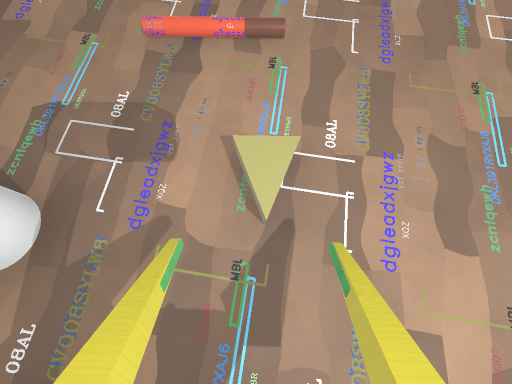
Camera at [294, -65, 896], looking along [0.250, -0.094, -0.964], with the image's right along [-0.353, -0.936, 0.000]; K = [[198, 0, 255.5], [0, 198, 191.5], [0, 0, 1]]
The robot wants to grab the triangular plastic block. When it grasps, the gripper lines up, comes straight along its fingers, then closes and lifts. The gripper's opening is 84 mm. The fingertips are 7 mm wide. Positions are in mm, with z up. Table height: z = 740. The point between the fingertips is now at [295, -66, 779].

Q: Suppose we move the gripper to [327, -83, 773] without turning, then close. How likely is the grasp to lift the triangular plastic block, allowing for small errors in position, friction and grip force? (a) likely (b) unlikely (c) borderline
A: b

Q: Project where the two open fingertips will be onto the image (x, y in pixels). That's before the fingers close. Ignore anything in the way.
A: [199, 185] and [328, 188]

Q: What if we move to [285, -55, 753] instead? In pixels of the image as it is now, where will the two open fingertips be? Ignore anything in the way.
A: [184, 262] and [307, 266]

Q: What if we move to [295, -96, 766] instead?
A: [234, 225] and [363, 228]

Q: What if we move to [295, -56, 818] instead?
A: [122, 248] and [344, 254]

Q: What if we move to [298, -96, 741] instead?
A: [237, 225] and [346, 227]

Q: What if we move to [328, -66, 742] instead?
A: [188, 203] and [294, 205]
